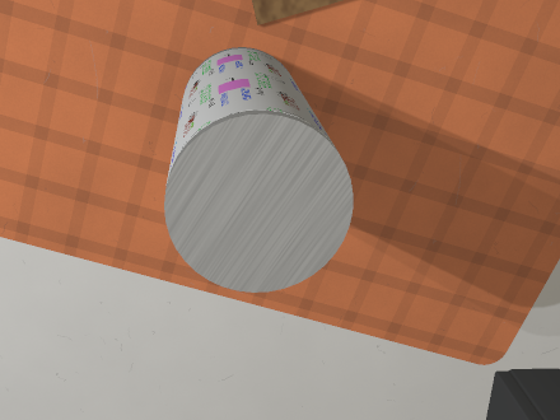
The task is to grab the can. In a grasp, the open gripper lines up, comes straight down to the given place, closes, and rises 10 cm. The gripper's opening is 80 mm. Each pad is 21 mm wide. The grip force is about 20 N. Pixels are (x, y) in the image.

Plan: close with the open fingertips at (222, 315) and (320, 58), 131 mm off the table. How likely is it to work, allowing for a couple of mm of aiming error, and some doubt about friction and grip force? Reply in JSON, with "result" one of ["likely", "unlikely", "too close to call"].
{"result": "too close to call"}
